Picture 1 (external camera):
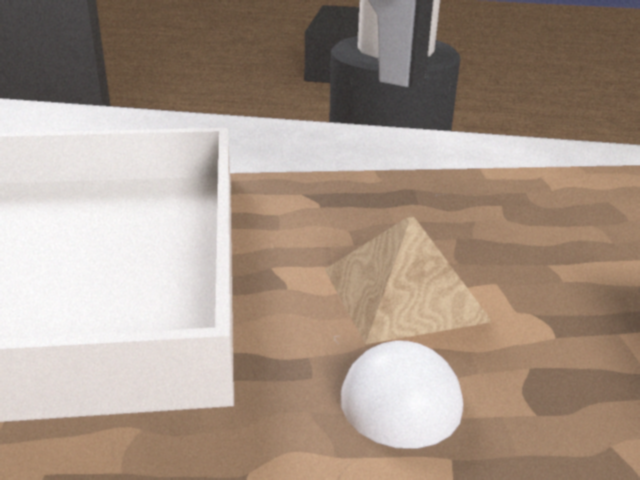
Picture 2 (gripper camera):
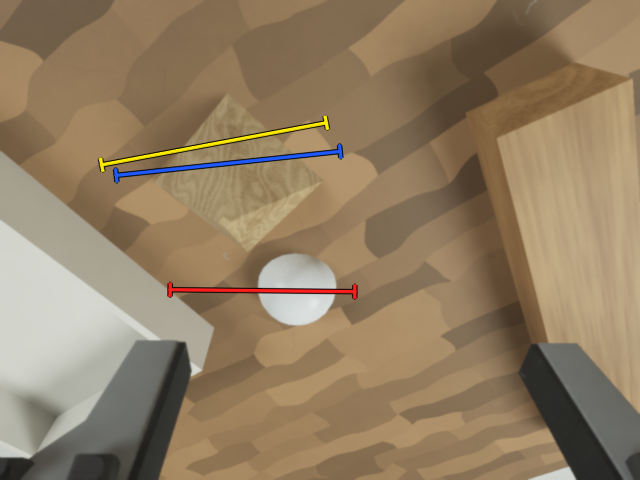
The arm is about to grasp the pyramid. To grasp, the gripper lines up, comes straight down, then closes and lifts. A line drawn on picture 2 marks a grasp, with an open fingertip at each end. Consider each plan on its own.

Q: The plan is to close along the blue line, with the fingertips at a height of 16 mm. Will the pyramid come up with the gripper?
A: No

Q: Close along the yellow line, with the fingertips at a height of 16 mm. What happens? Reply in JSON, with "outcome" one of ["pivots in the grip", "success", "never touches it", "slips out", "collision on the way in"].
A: {"outcome": "slips out"}
